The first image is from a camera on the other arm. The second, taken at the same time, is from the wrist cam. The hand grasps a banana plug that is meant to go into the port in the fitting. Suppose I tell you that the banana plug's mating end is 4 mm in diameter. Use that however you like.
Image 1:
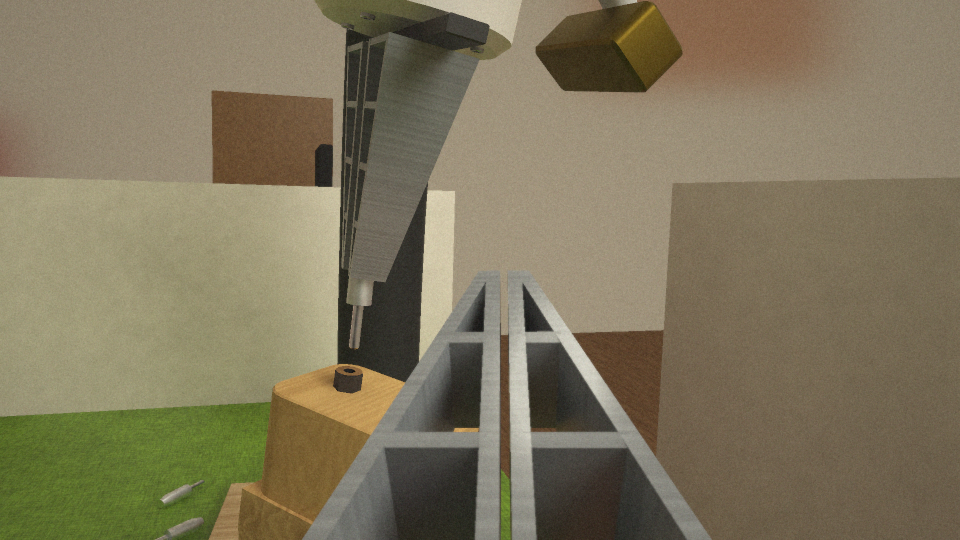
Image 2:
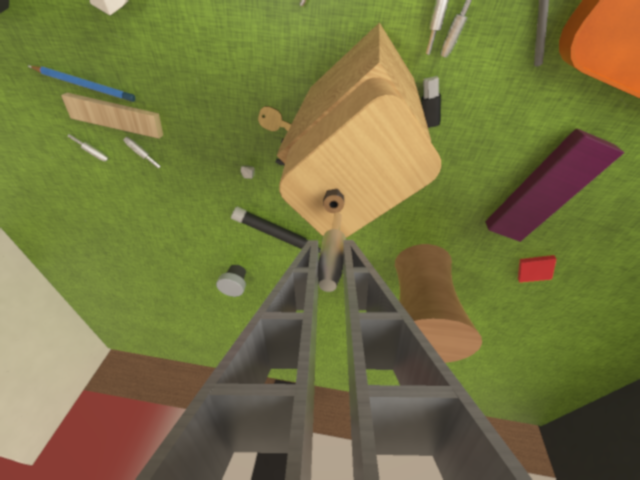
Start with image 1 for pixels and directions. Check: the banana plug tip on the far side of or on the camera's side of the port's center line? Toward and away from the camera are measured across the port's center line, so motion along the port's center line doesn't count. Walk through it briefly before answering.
Image 1: leading end at (353, 348), port at (349, 370)
Image 2: leading end at (337, 215), port at (333, 204)
Let g be the gap along the axis, d the offset away from image 1's camera, and s the offset to the right in image 1
s ≈ 0.5 mm
In image 1 it looks 8.9 mm out along the axis: 0.94 g + 0.35 d = 8.9
In image 2 it looks 1.8 mm across the axis (right is positive): -0.96 d + 0.27 s = 1.8
Solving: g = 10.1 mm, d = -1.7 mm
Final answer: Camera's side
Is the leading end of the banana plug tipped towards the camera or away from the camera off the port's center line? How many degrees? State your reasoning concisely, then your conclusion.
If it were straight, the banana plug would be seen about 72° from end-on
It's seen about 77° from end-on
Its back end leans 77 - 72 = 5° away from the camera, so its leading end points towards the camera
Final answer: Towards, 5 degrees
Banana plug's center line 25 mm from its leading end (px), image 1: (360, 286)
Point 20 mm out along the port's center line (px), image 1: (356, 323)
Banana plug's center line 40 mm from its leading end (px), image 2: (329, 273)
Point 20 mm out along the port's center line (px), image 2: (334, 227)
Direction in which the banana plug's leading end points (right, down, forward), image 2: [0.13, -0.61, 0.78]
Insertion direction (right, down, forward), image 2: [0.02, -0.61, 0.79]
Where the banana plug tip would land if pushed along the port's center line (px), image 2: (337, 204)
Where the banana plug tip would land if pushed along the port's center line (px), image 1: (350, 372)
